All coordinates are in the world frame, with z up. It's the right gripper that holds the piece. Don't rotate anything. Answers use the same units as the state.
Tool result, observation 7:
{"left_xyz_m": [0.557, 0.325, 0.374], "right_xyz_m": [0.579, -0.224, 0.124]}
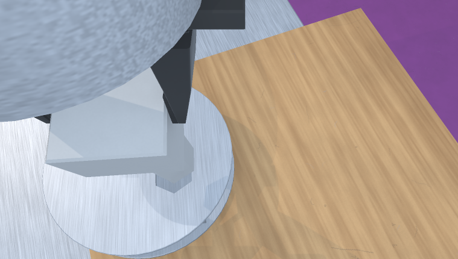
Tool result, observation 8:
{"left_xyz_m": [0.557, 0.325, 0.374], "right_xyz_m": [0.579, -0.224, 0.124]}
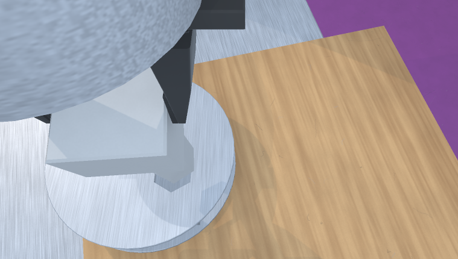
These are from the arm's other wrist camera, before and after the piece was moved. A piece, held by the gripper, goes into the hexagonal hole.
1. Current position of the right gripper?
[0.579, -0.224, 0.124]

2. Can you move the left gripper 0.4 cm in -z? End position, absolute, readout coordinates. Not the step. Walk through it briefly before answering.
Now at [0.557, 0.325, 0.374]
Move by [0.000, 0.000, -0.004]
x: 0.557 + 0.000 = 0.557
y: 0.325 + 0.000 = 0.325
z: 0.374 - 0.004 = 0.370
Final answer: [0.557, 0.325, 0.370]
